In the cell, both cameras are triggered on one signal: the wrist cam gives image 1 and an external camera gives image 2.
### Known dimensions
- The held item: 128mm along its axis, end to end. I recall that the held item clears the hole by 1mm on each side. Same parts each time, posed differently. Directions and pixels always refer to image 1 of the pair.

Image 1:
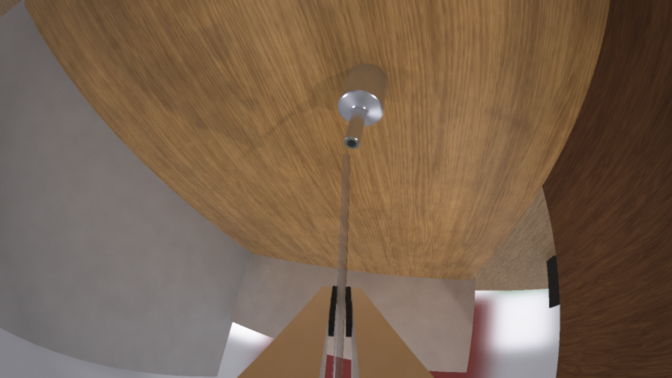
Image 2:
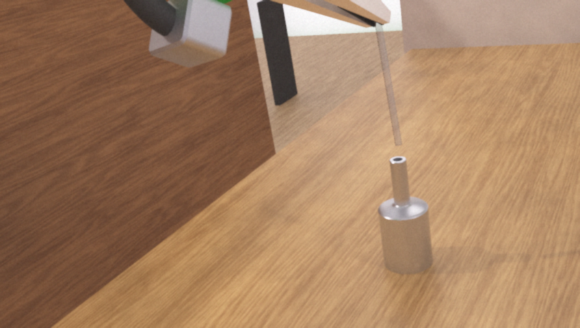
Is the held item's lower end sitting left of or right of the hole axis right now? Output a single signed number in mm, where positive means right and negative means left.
-1.2
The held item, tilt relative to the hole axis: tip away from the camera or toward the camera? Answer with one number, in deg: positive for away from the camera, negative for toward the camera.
-5.5
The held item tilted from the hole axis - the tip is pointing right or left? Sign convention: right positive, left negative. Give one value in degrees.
-10.7

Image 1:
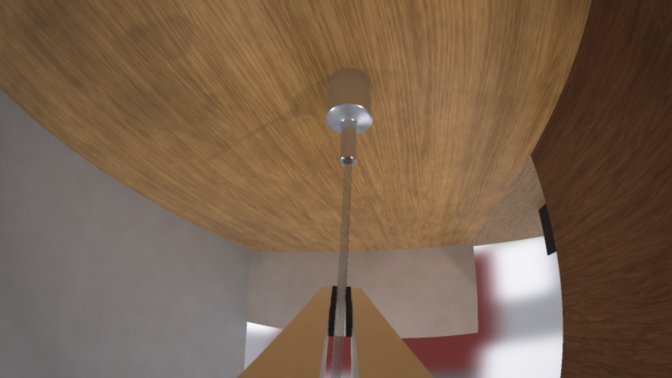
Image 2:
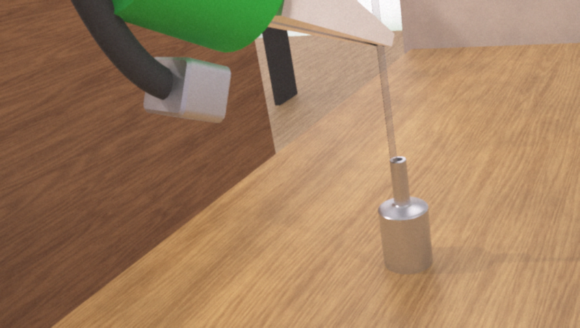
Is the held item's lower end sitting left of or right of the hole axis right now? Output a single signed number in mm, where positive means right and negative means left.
+0.3
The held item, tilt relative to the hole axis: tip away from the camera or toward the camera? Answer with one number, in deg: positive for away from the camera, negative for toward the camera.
+1.7
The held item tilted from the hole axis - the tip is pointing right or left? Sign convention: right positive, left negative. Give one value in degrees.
+0.6

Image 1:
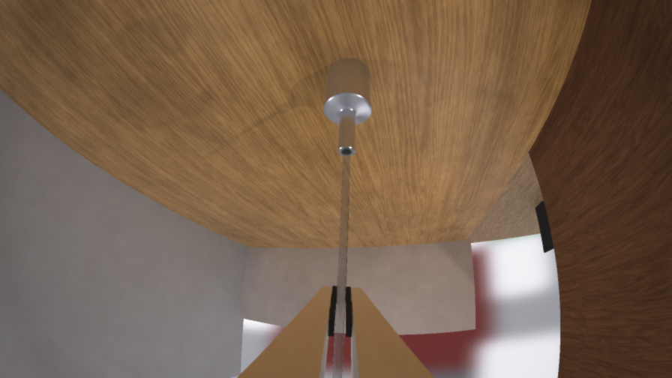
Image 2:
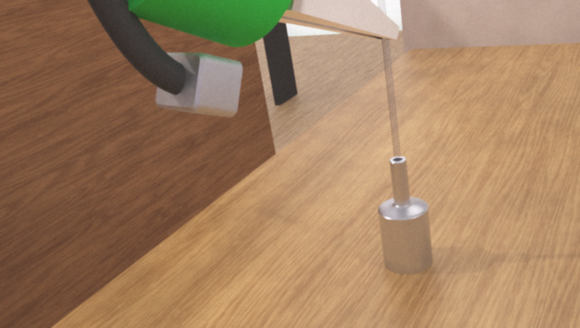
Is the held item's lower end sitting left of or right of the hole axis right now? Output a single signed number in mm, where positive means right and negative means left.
0.0
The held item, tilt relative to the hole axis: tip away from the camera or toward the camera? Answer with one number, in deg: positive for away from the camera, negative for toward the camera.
0.0
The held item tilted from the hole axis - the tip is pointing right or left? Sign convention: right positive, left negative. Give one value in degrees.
0.0
